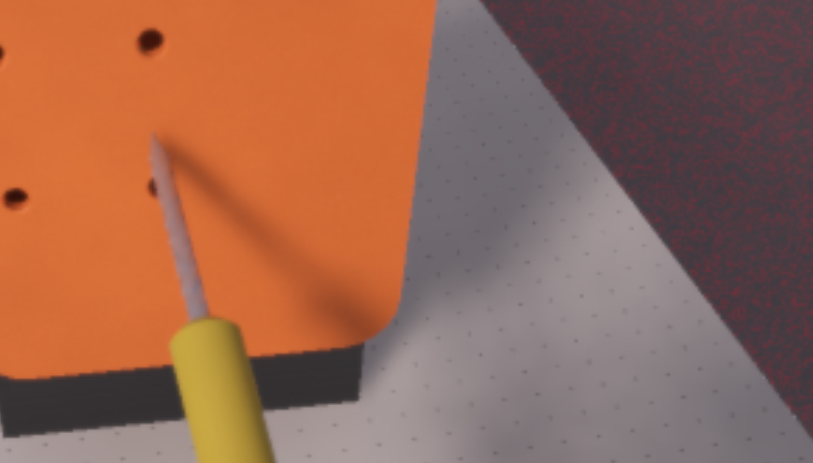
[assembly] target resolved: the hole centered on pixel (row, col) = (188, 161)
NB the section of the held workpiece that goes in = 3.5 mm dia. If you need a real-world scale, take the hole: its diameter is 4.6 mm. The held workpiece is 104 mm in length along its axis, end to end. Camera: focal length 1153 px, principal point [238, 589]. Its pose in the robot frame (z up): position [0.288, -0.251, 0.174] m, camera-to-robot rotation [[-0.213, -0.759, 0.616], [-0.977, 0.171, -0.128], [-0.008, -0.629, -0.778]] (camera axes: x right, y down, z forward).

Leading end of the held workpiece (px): [152, 133]
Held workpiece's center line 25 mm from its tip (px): [183, 254]
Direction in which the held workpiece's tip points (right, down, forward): [-0.23, -0.93, 0.30]
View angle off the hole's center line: 32 deg

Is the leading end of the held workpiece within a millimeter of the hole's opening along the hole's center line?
Yes
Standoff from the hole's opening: 0.2 mm
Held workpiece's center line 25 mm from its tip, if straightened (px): [167, 214]
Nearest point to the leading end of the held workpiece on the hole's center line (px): [161, 188]
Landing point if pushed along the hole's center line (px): [152, 132]

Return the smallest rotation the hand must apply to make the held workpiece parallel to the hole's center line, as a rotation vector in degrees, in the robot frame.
[1, 21, -6]

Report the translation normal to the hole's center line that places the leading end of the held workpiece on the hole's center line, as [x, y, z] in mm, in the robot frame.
[-0.1, -0.9, -10.8]

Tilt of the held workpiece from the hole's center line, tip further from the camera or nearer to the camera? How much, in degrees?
21 deg nearer

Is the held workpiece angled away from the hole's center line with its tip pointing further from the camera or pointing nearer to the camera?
Nearer

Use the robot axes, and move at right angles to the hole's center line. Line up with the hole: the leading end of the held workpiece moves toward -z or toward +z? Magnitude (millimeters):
10.8 mm -z

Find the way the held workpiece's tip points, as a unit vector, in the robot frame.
[0.94, 0.03, 0.35]

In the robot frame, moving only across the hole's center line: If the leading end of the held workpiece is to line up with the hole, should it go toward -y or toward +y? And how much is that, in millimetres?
0.9 mm -y

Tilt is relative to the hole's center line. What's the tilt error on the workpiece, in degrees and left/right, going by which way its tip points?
3° left

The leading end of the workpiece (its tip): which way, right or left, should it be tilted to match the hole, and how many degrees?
Right, 3°

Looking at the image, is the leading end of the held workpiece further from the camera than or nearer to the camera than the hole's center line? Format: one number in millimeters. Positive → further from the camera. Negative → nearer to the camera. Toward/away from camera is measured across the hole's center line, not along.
-10.9
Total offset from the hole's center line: 10.9 mm
